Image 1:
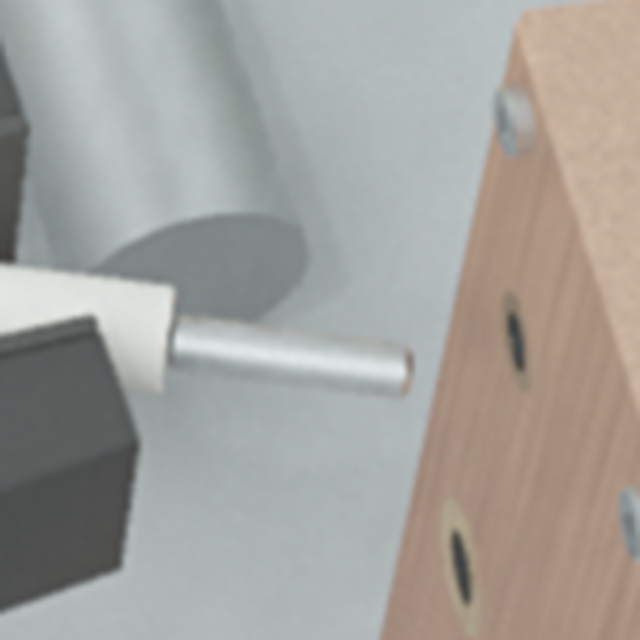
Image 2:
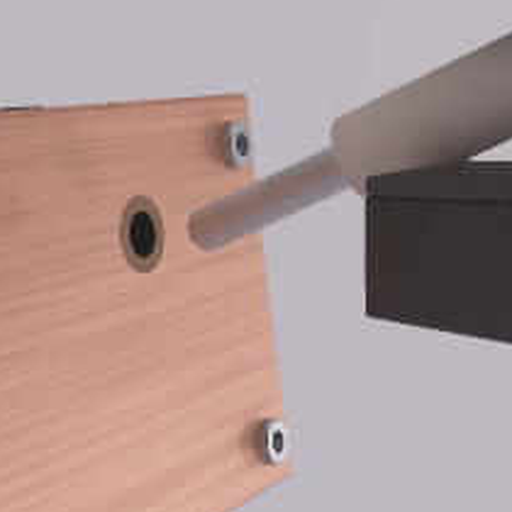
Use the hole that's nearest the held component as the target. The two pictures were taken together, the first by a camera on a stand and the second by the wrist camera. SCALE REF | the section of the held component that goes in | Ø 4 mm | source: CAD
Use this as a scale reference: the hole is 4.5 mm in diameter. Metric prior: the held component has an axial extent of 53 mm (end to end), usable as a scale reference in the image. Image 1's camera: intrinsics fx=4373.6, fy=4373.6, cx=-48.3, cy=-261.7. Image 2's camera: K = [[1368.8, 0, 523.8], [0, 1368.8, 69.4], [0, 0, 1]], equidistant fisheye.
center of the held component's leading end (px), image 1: (411, 372)
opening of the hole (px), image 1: (517, 341)
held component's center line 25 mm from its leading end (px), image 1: (71, 329)
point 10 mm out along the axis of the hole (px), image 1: (383, 361)
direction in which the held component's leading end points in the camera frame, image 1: [0.99, 0.12, -0.08]
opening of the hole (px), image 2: (142, 234)
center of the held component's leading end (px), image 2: (197, 234)
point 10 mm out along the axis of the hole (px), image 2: (231, 229)
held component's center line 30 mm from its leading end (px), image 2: (477, 102)
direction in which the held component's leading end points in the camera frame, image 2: [-0.86, 0.41, 0.30]
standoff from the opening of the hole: 7.7 mm
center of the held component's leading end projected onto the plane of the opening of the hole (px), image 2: (129, 237)
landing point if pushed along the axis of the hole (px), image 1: (513, 358)
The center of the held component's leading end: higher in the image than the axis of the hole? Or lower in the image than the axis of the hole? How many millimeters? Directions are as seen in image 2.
lower, 0.3 mm
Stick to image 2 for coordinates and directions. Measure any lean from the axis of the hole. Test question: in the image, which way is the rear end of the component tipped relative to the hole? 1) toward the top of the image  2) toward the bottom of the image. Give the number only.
1
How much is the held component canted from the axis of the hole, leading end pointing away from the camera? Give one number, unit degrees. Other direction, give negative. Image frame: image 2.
2.7
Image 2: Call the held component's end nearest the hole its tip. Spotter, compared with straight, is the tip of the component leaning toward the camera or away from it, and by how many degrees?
Away from the camera, 2.7°
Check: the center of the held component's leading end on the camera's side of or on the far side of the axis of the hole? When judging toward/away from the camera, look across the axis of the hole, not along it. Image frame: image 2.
camera's side
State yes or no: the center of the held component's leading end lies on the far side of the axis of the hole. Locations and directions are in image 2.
no
